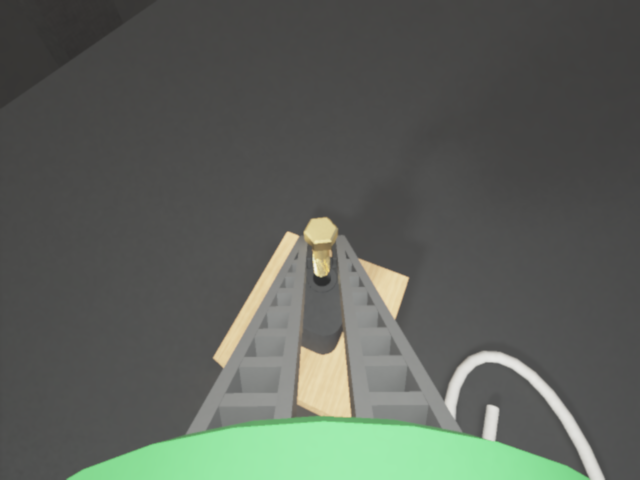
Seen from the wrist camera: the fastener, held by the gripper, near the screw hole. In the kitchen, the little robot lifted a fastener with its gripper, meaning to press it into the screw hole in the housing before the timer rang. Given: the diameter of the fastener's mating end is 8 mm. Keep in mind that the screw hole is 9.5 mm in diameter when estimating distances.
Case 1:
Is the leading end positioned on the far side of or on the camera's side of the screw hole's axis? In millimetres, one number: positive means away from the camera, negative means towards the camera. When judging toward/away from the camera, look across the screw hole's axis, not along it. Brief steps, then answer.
Leading end at (321, 269), screw hole at (322, 278)
Gap along the axis ≈ 2.8 mm
Pushed straight in, it lands at (321, 272)
Its miss has a component of 5.6 px away from the camera
Scale that way ≈ 1.73 px/mm
Offset = 5.6 / 1.73 = 3.2 mm
So: 3.2
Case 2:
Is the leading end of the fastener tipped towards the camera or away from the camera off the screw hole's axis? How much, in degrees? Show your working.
Leading end at (321, 269)
30 mm back along its center line: (321, 239)
If it were straight, that would be at (322, 238)
The difference has a component of 0.7 px towards the camera
At about 1.92 px/mm, that's 0.7 / 1.92 = 0.4 mm
Its tail end leans asin(0.4 / 30) = 1° that way, so its leading end points away from the camera
So: 1 degree away
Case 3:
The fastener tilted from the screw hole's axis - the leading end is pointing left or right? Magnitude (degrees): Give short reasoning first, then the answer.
Leading end at (321, 269)
30 mm back along its center line: (321, 239)
If it were straight, that would be at (322, 238)
The difference has a component of 1.3 px left
At about 2.26 px/mm, that's 1.3 / 2.26 = 0.6 mm
Its tail end leans asin(0.6 / 30) = 1° that way, so its leading end points right
So: 1 degree right
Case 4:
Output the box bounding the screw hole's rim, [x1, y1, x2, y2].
[312, 269, 331, 286]
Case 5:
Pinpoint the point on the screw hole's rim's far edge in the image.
(322, 269)
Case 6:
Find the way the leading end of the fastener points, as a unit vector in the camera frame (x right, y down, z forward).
[0.01, 0.52, 0.85]
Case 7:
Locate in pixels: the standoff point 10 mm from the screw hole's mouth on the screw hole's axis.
(322, 269)
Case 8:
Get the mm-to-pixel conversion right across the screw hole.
1.9
